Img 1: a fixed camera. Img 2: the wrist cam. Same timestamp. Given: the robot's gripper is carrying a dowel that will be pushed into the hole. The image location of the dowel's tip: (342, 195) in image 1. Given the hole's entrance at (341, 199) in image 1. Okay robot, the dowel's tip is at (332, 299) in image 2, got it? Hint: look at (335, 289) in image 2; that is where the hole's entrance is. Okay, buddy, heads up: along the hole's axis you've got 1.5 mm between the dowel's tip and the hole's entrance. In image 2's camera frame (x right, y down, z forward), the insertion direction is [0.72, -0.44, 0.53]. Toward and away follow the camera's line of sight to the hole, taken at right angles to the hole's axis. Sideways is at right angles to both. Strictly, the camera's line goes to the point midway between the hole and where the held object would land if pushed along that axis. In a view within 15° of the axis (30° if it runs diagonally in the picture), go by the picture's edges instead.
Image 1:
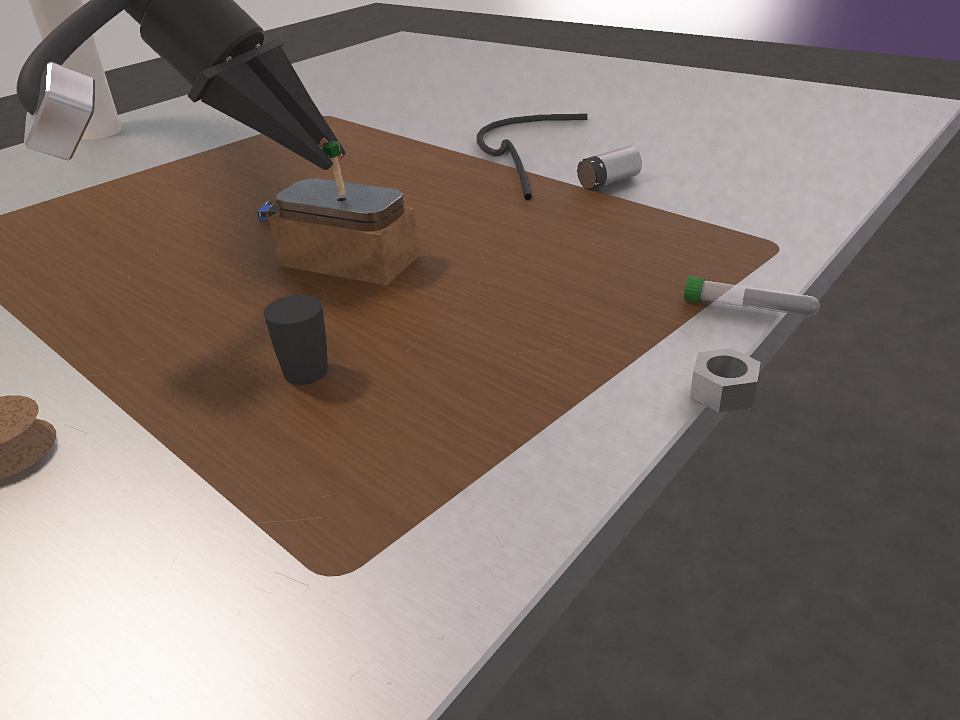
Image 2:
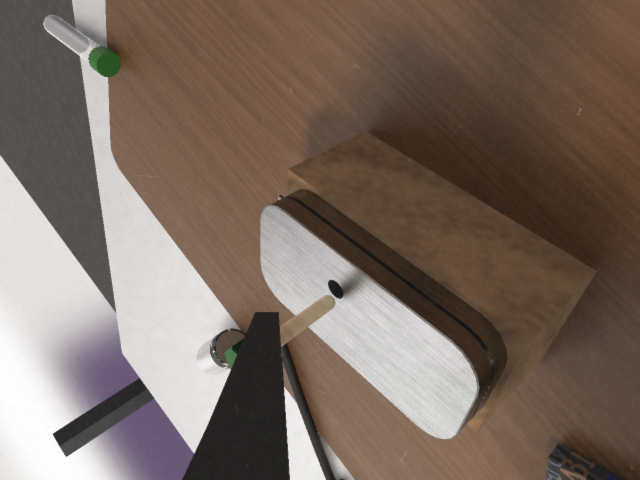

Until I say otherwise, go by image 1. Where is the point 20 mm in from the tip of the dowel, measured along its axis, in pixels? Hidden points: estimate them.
(336, 168)
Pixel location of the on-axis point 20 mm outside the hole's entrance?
(337, 171)
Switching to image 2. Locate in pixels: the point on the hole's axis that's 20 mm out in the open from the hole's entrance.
(285, 323)
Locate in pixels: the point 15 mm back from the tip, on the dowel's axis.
(297, 324)
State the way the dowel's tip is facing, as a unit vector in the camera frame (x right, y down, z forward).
[0.68, -0.42, 0.60]
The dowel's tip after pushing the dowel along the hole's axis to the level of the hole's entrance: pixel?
(336, 296)
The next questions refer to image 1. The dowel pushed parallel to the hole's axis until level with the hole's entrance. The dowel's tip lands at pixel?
(343, 198)
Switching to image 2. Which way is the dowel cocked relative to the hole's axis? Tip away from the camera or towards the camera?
Away
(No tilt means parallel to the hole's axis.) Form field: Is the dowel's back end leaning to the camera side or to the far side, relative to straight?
The back end leans 5° to the camera side.
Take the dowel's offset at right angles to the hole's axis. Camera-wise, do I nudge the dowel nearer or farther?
nearer
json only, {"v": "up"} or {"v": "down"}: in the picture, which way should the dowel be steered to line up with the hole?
{"v": "up"}
